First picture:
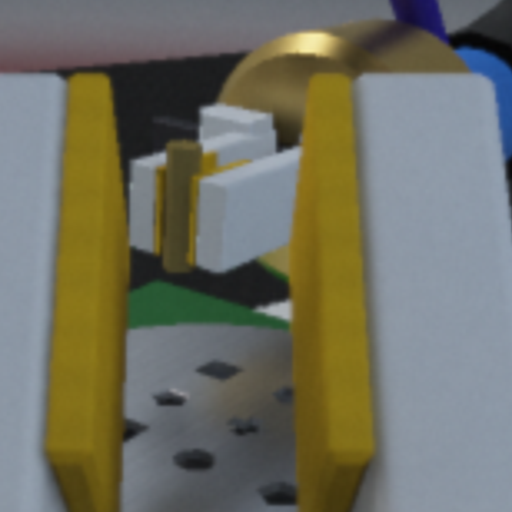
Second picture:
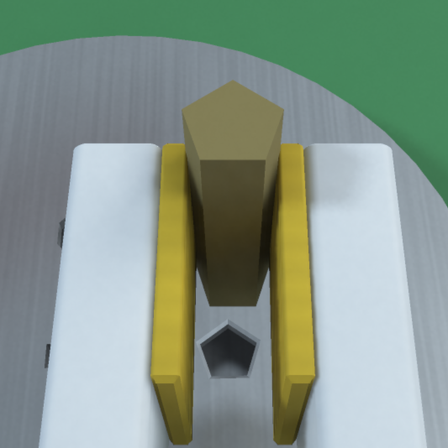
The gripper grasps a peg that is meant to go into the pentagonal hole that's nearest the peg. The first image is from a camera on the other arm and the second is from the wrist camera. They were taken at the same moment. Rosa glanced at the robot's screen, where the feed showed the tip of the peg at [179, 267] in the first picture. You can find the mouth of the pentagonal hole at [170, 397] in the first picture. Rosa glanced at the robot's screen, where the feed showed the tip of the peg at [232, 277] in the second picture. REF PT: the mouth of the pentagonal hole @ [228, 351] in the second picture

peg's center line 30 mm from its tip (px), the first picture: [184, 150]
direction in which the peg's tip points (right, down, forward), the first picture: [-0.04, 0.96, 0.28]
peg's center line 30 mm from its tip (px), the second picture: [232, 132]
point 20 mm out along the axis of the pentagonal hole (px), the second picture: [227, 302]
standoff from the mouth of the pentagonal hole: 34.1 mm
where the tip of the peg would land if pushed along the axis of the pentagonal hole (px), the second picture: [232, 367]
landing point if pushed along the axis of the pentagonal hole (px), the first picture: [174, 393]
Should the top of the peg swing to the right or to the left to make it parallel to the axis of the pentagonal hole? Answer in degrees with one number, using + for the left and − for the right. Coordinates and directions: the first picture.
0
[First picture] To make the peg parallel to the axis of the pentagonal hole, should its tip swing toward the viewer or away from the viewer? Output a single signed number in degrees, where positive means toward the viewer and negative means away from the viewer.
0
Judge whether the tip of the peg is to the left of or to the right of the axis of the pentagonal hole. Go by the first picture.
right
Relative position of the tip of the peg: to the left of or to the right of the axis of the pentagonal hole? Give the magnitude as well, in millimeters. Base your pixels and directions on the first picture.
right, 1.1 mm
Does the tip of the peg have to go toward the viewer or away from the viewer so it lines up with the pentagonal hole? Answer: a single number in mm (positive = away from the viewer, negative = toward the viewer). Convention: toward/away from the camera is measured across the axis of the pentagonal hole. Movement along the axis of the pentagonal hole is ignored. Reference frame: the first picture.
-2.6
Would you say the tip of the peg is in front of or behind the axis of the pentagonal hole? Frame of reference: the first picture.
behind
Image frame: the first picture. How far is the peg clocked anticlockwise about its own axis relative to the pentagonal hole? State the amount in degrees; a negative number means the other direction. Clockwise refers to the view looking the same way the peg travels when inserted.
-2
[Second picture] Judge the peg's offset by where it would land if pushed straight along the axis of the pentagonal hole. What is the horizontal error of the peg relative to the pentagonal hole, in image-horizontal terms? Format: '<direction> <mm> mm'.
right 0.6 mm
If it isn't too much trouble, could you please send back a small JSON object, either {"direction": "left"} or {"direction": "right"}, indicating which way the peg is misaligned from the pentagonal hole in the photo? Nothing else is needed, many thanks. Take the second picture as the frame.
{"direction": "right"}
